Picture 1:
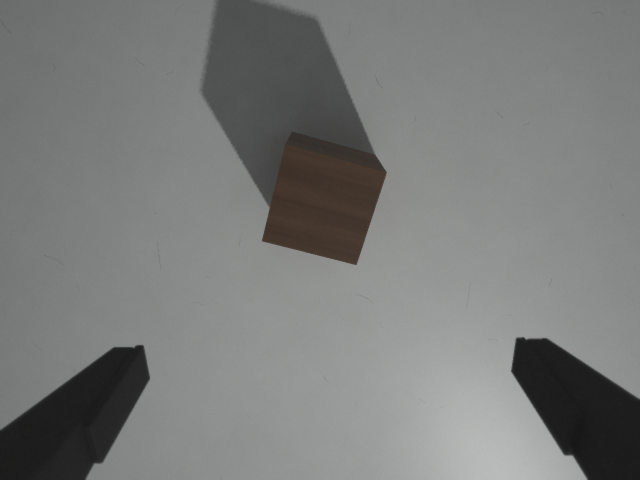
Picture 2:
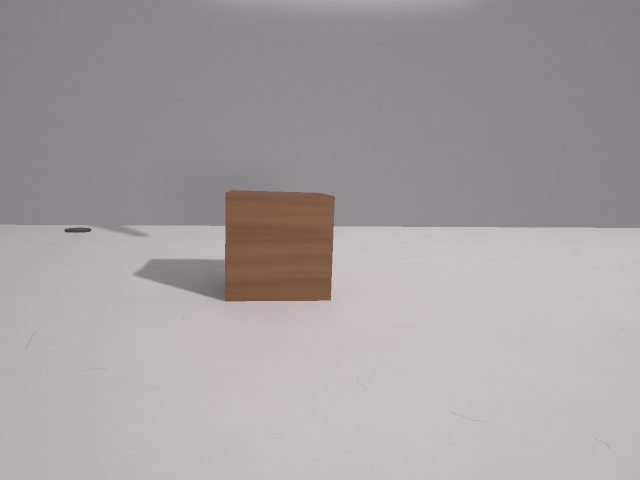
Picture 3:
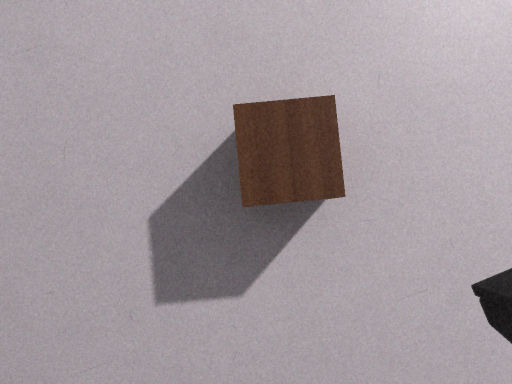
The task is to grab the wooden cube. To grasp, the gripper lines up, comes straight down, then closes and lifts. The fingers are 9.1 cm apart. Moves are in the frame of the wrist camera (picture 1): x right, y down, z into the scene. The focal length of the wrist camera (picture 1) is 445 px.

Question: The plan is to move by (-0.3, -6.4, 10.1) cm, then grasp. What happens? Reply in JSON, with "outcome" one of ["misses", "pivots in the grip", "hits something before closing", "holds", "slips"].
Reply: {"outcome": "holds"}

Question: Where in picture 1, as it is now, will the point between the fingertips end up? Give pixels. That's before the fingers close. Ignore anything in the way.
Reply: (319, 166)

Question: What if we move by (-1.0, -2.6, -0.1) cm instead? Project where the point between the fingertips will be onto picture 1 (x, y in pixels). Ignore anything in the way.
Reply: (288, 253)

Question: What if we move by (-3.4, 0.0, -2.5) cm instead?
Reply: (154, 391)

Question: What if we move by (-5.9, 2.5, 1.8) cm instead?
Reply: (124, 428)

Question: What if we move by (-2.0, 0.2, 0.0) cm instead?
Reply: (250, 366)

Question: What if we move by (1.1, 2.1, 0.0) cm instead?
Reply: (374, 443)

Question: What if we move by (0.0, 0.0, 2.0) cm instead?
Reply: (327, 339)
